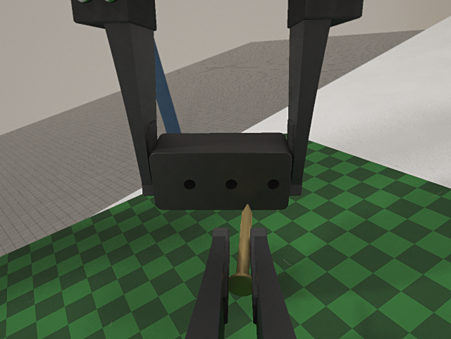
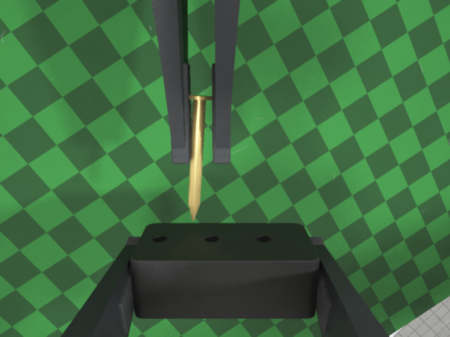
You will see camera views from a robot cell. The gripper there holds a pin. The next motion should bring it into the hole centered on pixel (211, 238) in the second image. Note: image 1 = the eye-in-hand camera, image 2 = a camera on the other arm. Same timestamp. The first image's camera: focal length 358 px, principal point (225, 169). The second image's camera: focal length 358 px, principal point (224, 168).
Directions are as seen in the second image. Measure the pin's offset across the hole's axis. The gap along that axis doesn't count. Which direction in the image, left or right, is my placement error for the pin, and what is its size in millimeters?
Left, 6 mm
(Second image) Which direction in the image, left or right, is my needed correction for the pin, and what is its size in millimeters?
Right, 6 mm
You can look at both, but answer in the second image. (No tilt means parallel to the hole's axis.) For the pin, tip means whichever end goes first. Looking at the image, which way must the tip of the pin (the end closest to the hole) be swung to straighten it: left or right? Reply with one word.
right
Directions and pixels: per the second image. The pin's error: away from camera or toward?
Away from the camera.
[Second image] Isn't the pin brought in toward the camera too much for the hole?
No
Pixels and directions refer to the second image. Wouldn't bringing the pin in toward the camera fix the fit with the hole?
Yes
